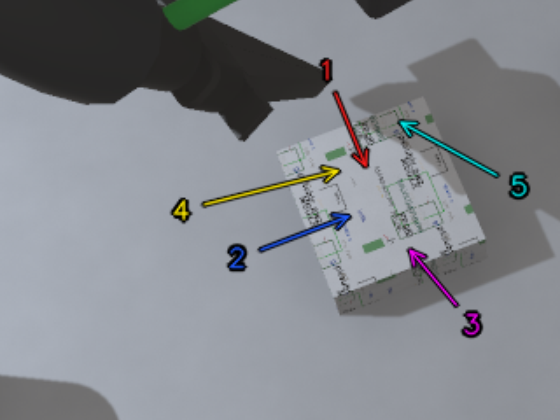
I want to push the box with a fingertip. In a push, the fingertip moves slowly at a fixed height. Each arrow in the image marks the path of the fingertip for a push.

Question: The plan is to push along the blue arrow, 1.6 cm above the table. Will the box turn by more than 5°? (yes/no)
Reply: no
